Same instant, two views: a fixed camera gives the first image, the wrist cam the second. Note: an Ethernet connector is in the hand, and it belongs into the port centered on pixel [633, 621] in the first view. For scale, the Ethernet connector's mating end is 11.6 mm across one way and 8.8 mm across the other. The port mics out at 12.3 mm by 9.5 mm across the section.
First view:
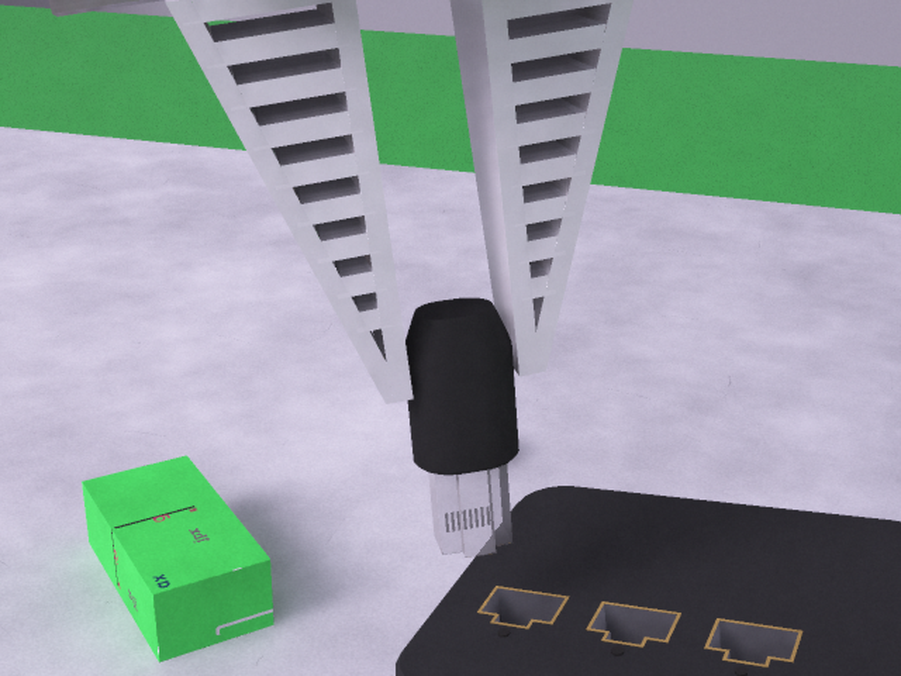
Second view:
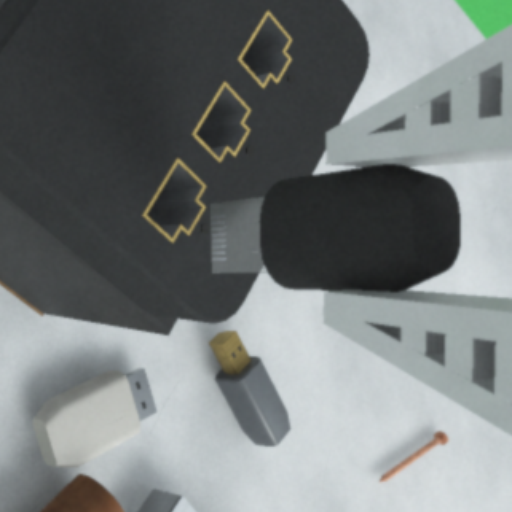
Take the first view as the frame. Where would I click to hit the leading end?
(473, 540)

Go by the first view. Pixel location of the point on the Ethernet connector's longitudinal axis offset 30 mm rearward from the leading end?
(459, 368)

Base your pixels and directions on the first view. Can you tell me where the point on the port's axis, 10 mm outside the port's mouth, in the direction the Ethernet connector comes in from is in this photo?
(630, 567)

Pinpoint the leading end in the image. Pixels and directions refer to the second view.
(225, 238)

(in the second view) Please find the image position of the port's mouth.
(222, 122)

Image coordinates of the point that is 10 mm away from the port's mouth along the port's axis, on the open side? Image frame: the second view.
(258, 114)

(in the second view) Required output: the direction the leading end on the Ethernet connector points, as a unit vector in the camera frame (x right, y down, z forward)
[-0.50, 0.02, 0.87]

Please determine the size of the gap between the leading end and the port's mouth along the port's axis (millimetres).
14 mm

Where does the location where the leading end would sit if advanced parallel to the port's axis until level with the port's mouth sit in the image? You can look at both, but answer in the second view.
(175, 238)

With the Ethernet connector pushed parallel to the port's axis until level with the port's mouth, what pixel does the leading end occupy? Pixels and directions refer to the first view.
(482, 613)

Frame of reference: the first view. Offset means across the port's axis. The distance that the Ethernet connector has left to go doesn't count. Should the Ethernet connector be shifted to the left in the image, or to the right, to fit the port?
It should be shifted to the right.

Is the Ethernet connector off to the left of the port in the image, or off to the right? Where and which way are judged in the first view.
It's off to the left.

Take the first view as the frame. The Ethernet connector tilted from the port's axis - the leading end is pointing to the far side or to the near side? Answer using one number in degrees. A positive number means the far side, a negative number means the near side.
-1

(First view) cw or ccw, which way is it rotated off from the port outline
ccw

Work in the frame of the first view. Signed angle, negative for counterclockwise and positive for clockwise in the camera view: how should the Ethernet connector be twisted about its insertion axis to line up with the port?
36°

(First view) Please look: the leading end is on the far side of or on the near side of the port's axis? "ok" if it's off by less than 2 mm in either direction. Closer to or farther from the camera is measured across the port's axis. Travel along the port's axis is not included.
Far side

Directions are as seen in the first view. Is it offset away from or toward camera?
Away

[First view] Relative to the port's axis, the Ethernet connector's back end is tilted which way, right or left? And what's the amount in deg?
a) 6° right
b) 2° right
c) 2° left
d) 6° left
b

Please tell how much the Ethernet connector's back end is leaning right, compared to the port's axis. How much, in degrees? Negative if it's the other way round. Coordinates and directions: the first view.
2

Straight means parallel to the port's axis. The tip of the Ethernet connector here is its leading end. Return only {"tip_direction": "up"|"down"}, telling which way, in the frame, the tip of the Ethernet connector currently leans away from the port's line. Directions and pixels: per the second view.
{"tip_direction": "down"}
